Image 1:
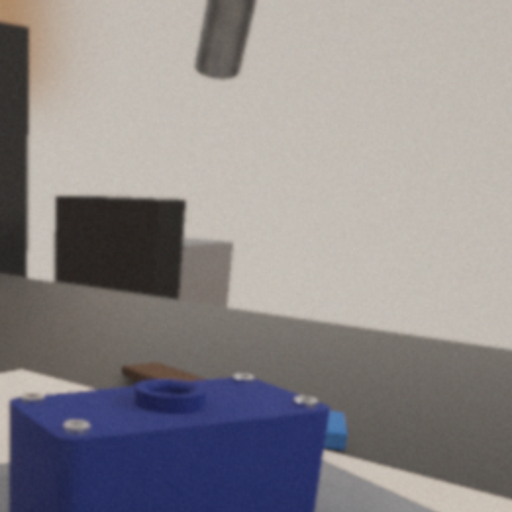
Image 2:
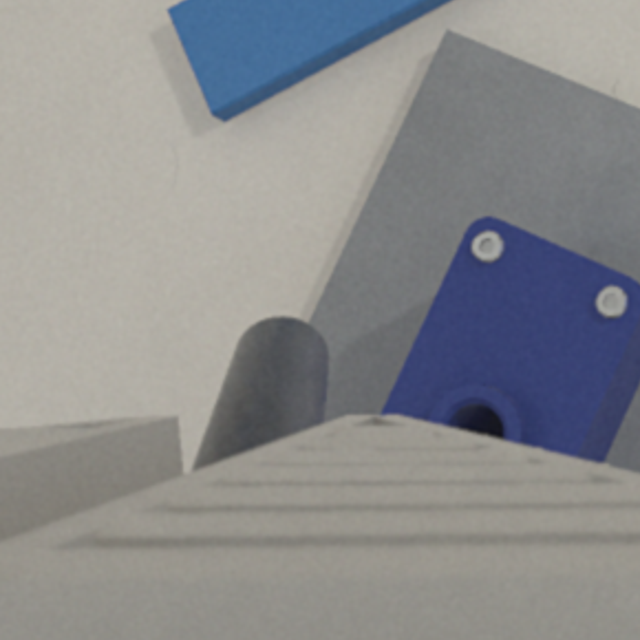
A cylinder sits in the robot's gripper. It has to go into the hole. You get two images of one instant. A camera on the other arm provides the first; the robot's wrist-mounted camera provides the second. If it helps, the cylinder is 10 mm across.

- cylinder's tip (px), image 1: (217, 68)
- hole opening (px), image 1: (170, 387)
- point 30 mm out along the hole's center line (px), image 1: (180, 258)
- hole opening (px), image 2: (473, 433)
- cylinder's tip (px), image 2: (282, 359)
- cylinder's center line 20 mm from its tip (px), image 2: (267, 425)
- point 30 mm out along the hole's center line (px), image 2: (409, 434)
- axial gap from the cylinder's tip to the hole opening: 69.2 mm
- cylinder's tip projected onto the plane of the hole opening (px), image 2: (475, 385)
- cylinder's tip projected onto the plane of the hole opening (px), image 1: (190, 382)
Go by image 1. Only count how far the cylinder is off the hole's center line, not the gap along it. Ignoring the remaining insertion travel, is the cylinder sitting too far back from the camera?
Yes.
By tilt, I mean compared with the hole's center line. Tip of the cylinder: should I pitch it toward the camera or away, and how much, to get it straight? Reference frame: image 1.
Toward, 31.3°
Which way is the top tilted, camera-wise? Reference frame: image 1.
Toward the camera.
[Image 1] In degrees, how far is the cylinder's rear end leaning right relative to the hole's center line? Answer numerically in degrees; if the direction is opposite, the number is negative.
7.2
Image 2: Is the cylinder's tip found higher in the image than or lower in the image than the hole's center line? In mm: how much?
higher, 8.4 mm
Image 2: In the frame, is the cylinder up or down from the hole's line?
It's up from the line in the frame.
